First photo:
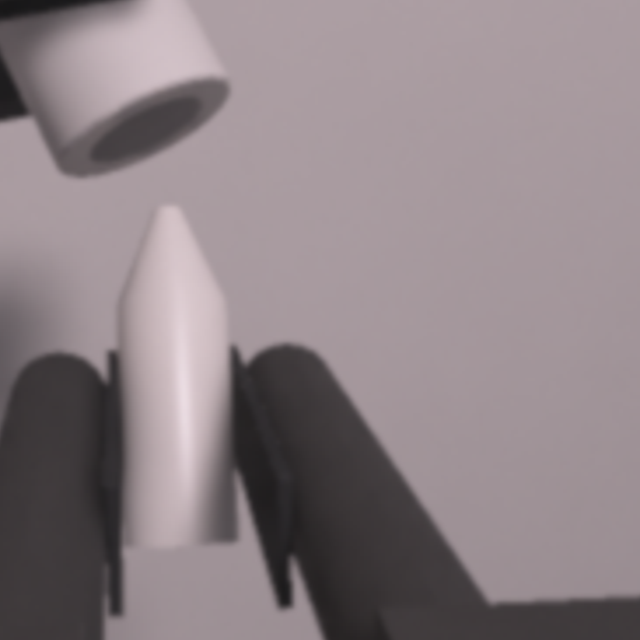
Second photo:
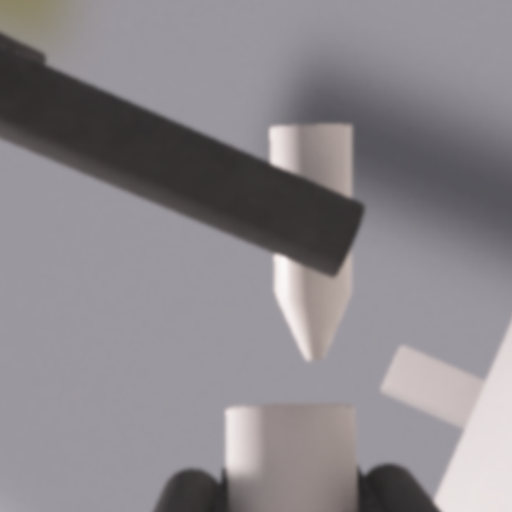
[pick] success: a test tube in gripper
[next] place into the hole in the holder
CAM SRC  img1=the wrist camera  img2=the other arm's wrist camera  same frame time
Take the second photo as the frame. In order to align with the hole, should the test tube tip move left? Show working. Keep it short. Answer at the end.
Tip at (314, 358), hole at (290, 407)
Gap along the axis ≈ 9.0 mm
Pushed straight in, it lands at (316, 406)
Its miss has a component of 25.8 px right
Scale that way ≈ 5.43 px/mm
Offset = 25.8 / 5.43 = 4.8 mm
So: Yes
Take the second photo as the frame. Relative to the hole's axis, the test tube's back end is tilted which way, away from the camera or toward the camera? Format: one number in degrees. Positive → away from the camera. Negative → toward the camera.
-23
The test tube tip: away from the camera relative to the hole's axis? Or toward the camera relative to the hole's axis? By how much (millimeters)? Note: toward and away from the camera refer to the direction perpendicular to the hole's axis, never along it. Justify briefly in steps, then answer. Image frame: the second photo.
The second photo: tip at (314, 358), hole at (290, 407)
The first photo: tip at (166, 209), hole at (146, 130)
Let g be the gap along the axis, d the offset away from the second photo's camera, and s the offset to the right in the second photo
s ≈ 4.8 mm
In the second photo it looks 9.0 mm out along the axis: 1.0 g - 0.07 d = 9.0
In the first photo it looks -2.2 mm across the axis (right is positive): 0.98 d - 0.18 s = -2.2
Solving: g = 8.9 mm, d = -1.4 mm
So: Toward, 1.4 mm
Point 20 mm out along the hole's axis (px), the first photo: (219, 275)
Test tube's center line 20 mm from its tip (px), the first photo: (174, 371)
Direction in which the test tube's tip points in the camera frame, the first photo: [-0.04, -0.96, 0.27]
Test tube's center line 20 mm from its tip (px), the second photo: (312, 248)
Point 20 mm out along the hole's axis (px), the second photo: (287, 301)
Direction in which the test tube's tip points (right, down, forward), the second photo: [0.03, 0.95, 0.31]
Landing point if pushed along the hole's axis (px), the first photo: (135, 147)
